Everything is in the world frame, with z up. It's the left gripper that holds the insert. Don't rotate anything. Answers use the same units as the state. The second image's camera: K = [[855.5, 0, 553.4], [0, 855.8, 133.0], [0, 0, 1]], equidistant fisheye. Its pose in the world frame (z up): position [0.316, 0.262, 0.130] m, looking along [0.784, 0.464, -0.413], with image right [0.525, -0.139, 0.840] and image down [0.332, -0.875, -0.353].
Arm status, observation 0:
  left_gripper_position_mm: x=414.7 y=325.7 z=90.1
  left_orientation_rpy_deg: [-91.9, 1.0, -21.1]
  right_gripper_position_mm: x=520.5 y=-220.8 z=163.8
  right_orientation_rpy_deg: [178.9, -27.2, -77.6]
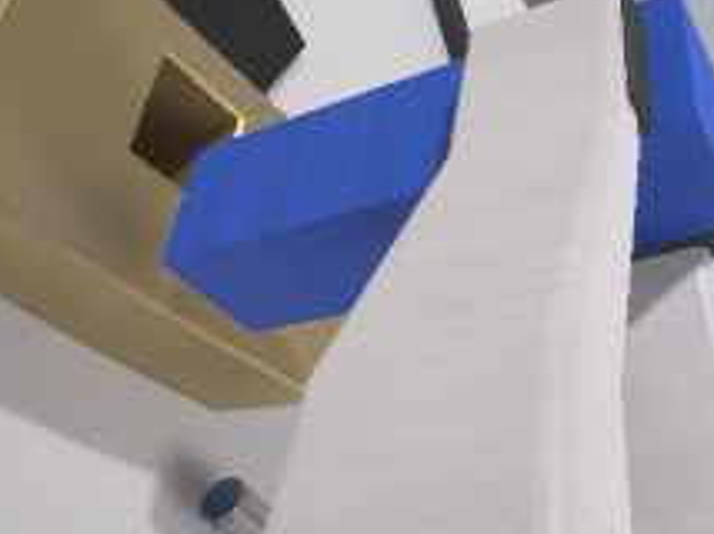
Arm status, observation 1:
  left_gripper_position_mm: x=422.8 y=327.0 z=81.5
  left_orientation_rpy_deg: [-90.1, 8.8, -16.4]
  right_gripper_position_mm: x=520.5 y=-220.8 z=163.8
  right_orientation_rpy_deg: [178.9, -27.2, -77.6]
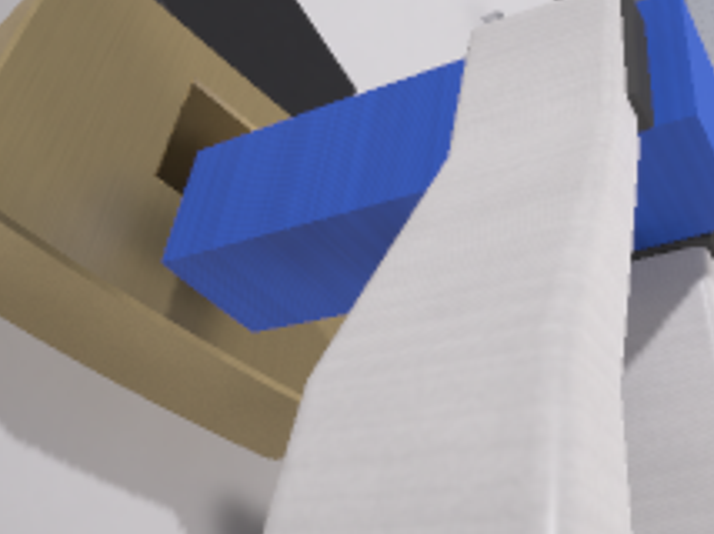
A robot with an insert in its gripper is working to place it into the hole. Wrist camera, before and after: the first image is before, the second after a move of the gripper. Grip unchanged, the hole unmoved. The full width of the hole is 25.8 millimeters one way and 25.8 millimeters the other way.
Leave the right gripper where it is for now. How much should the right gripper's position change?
x=0.0 y=0.0 z=0.0

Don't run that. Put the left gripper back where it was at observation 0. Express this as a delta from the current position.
x=-8.1 y=-1.3 z=8.6

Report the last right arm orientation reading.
[178.9, -27.2, -77.6]

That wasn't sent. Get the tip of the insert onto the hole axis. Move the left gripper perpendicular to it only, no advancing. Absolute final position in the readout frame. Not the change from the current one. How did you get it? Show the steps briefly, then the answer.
Now at x=422.8 y=327.0 z=81.5
Move by x=5.2 y=22.2 z=0.0
x: 422.8 + 5.2 = 428.0
y: 327.0 + 22.2 = 349.2
z: 81.5 + 0.0 = 81.5
=> x=428.0 y=349.2 z=81.5
